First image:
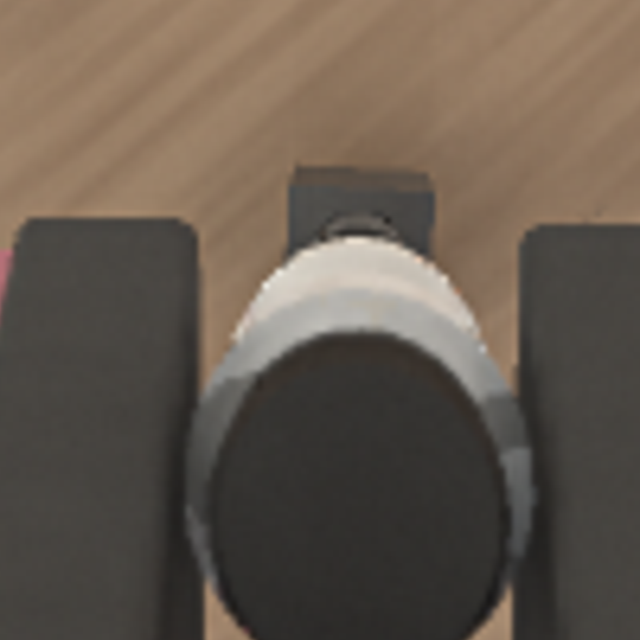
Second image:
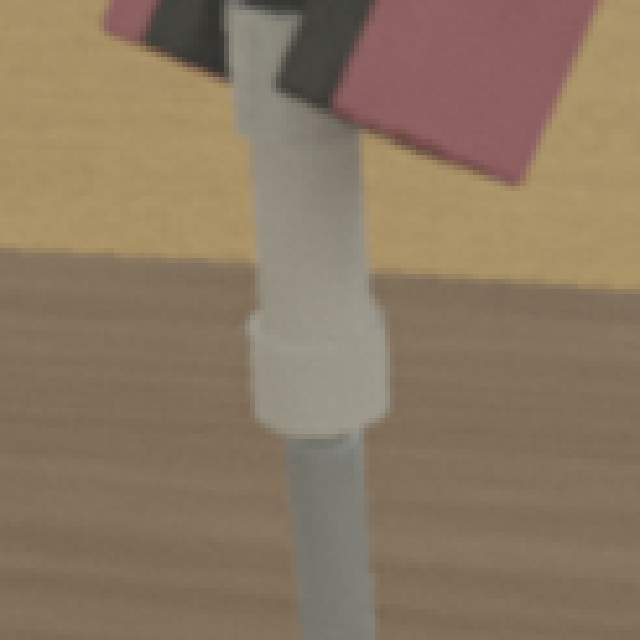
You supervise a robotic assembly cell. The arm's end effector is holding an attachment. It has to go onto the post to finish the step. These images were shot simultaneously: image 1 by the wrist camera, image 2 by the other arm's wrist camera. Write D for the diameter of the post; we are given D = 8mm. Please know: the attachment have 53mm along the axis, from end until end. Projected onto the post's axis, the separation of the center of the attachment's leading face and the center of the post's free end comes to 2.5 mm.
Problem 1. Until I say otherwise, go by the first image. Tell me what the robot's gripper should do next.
It's lined up and straight, so slide it straight on.
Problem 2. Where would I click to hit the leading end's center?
[358, 371]
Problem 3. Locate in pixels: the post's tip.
[358, 364]
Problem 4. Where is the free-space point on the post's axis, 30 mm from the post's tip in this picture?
[358, 426]
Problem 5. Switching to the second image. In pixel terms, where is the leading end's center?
[322, 407]
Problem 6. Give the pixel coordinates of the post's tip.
[322, 429]
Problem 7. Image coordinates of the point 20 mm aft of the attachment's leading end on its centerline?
[310, 227]
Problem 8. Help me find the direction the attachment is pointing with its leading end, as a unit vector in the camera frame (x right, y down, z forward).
[0.01, 0.83, 0.55]
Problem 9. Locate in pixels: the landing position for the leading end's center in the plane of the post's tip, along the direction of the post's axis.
[323, 429]
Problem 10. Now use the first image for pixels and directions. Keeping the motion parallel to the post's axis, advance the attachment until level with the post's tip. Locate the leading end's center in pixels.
[358, 367]
